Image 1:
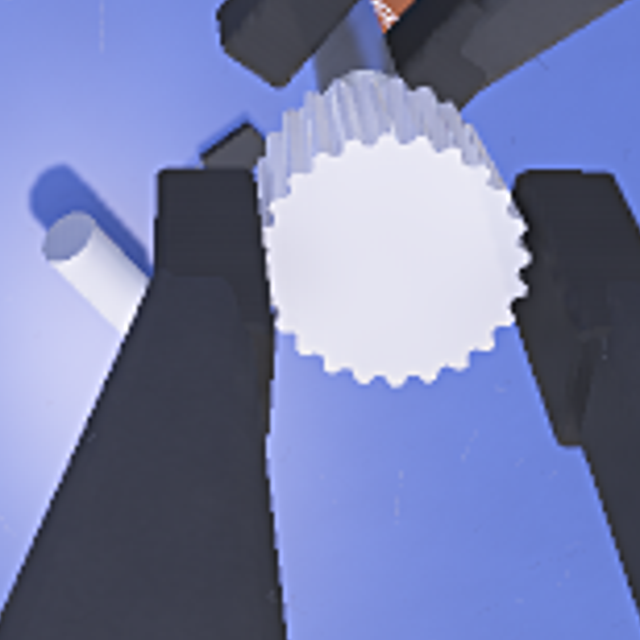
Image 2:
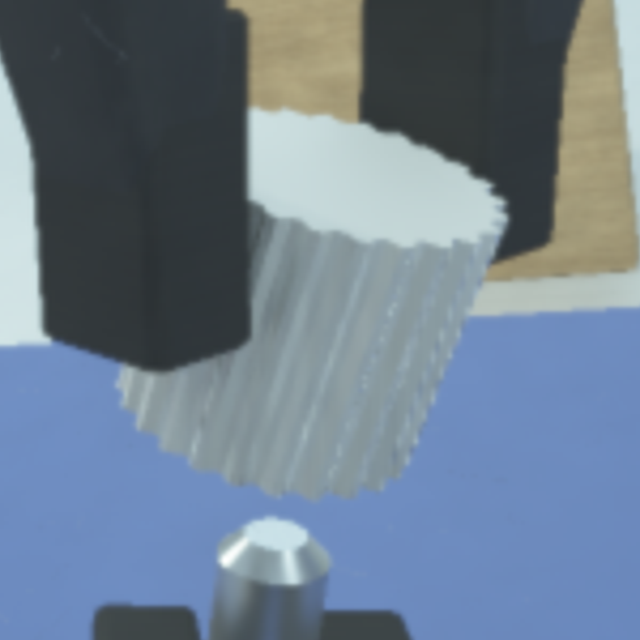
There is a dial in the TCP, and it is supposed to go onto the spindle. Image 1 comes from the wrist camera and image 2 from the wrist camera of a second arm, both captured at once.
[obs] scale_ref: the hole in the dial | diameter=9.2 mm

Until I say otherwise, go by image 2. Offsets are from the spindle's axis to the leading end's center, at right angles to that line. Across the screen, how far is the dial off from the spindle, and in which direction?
2.1 mm to the left
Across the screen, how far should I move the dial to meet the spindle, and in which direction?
2.1 mm to the right
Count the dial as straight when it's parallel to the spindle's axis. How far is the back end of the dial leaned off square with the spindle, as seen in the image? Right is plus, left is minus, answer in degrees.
10°
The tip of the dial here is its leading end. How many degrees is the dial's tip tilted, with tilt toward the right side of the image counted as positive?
-10°
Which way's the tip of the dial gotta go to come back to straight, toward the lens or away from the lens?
Toward
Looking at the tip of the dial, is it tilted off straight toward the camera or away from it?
Away
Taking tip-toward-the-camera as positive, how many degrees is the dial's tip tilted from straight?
-5 degrees
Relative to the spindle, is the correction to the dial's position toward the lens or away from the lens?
Toward the lens
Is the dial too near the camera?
No
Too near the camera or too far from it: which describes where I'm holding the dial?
Too far from it.
